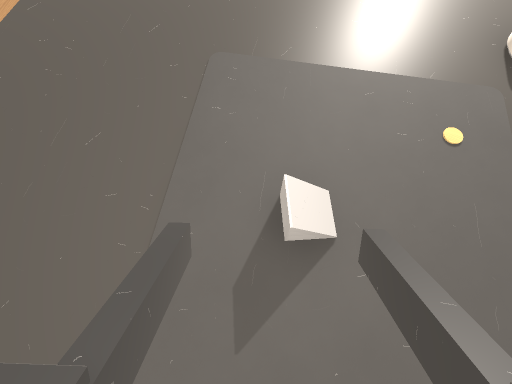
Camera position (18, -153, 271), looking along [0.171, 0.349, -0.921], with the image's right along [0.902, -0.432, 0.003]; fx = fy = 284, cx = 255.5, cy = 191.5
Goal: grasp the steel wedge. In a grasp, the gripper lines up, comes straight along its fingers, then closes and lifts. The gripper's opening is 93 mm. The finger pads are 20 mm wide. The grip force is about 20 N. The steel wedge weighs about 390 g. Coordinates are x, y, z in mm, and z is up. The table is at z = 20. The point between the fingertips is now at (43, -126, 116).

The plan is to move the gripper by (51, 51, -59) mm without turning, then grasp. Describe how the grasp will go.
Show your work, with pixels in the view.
Open fingertips: (241, 175) and (352, 178)
Their height above the table: 37 mm
Way in: clear.
The fingers overlap it by 16 mm from their tips.
Width at the pads: 15 mm
Once gripped, the pads press on it about 25° from head-on.
Weight: about 390 g
Center of mass: (302, 210)
That's more twist than the pads can resist.
Answer: It swings in the fingers, since they grip too far from its center of mass.
